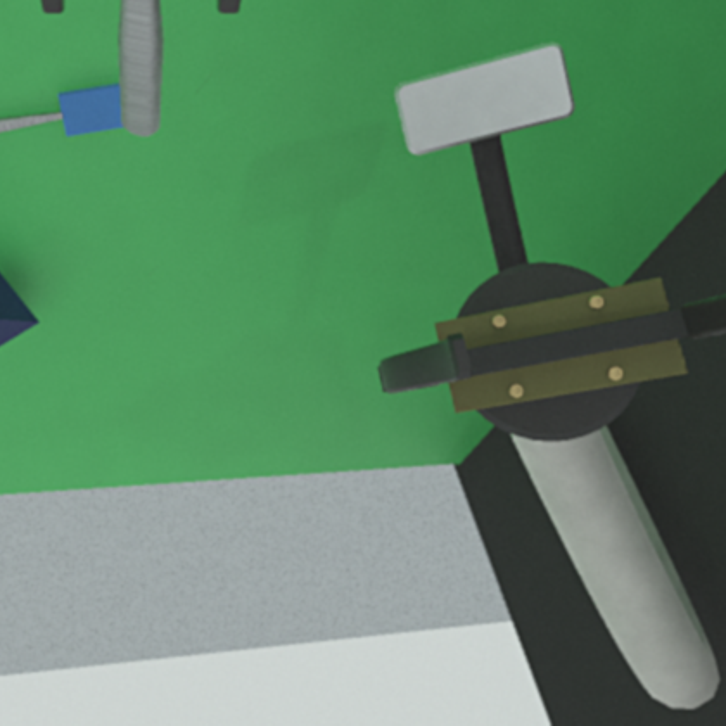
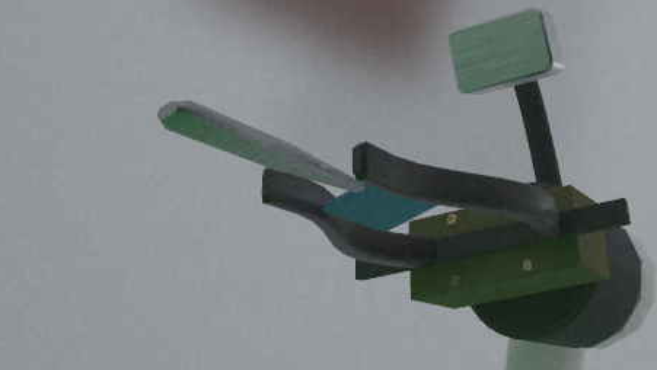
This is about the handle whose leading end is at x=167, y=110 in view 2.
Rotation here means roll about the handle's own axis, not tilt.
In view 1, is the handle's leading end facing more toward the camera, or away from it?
away
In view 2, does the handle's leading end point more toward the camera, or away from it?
toward
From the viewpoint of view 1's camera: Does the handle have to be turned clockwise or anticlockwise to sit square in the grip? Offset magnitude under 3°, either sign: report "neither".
anticlockwise
